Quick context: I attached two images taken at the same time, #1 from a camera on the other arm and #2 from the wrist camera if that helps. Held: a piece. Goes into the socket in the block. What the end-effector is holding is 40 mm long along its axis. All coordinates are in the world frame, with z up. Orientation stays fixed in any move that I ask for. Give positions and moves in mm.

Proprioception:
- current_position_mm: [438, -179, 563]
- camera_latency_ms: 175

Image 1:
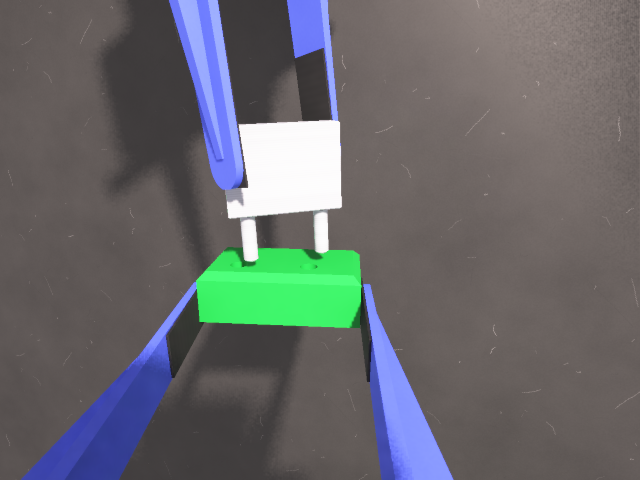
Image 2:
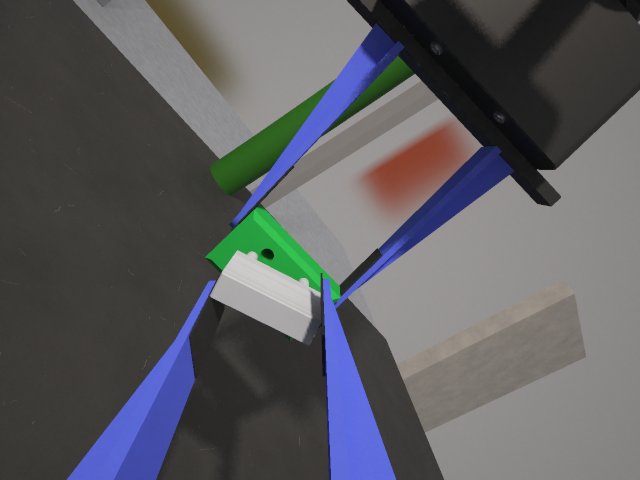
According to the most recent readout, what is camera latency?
175 ms
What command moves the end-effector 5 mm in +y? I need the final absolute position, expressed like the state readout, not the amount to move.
[438, -174, 563]
